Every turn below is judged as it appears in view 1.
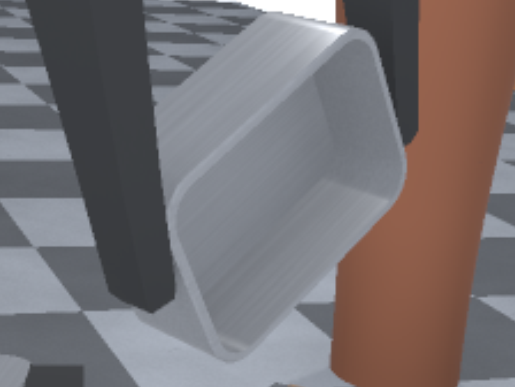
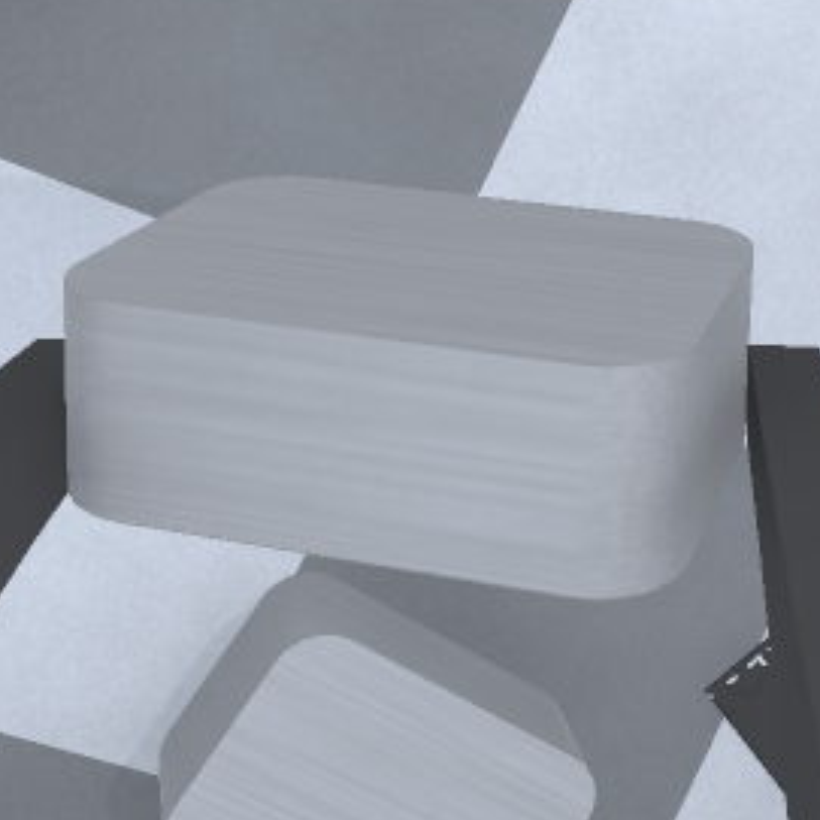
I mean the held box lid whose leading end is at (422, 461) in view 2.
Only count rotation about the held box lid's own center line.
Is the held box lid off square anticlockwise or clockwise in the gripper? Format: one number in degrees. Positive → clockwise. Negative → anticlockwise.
-14.0
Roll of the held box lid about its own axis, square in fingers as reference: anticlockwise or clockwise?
anticlockwise
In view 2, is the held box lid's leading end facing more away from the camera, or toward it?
away
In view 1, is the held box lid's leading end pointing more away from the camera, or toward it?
toward
